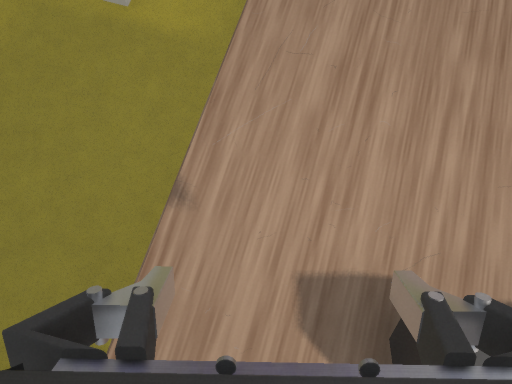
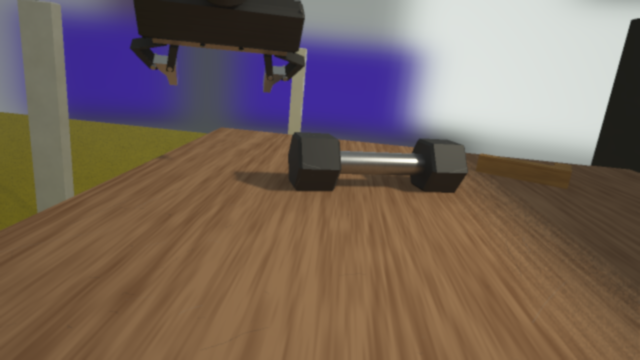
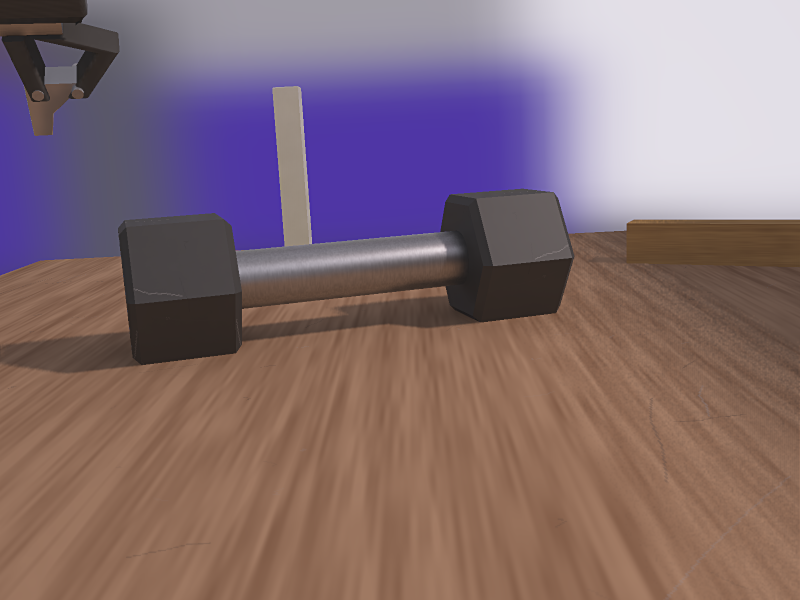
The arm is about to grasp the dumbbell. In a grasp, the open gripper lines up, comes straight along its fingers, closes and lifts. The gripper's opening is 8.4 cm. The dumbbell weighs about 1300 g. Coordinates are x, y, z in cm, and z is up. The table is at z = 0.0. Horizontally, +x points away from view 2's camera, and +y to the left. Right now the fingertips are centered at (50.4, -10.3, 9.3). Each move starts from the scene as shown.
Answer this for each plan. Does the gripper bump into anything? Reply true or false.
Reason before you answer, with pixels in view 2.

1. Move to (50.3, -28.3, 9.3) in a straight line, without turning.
Path of the gripper's tip: (221, 84) to (397, 101)
Height above the table: 9.3 cm to 9.3 cm
Nothing is in the way.
Answer: false

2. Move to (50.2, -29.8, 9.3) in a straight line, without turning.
Path of the gripper's tip: (221, 84) to (411, 103)
Height above the table: 9.3 cm to 9.3 cm
Nothing is in the way.
Answer: false
